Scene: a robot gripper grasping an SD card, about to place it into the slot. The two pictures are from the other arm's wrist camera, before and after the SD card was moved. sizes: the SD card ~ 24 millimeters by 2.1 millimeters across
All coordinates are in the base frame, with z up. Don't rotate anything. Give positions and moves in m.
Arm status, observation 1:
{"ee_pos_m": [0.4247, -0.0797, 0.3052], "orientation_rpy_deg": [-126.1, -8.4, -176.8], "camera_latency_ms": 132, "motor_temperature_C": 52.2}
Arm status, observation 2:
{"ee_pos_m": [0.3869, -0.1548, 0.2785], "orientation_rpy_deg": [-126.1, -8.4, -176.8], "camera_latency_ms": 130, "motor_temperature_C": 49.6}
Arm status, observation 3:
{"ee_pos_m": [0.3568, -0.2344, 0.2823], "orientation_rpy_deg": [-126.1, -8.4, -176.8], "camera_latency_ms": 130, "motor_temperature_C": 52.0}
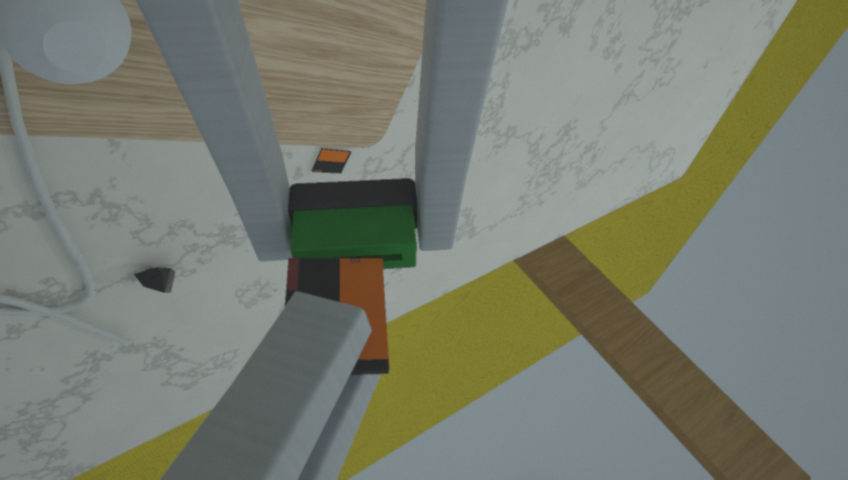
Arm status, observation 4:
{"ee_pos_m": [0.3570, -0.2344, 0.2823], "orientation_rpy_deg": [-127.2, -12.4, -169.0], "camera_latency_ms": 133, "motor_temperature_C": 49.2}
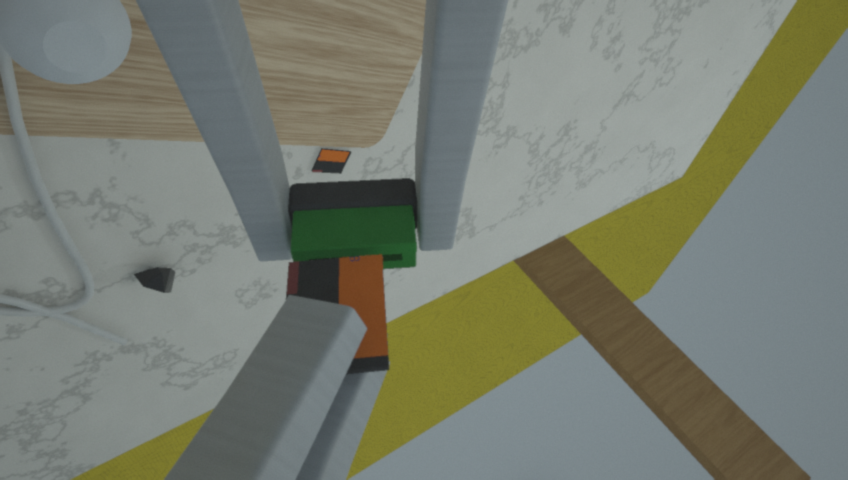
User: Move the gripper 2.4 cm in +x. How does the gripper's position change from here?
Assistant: [0.0240, 0.0000, 0.0000]
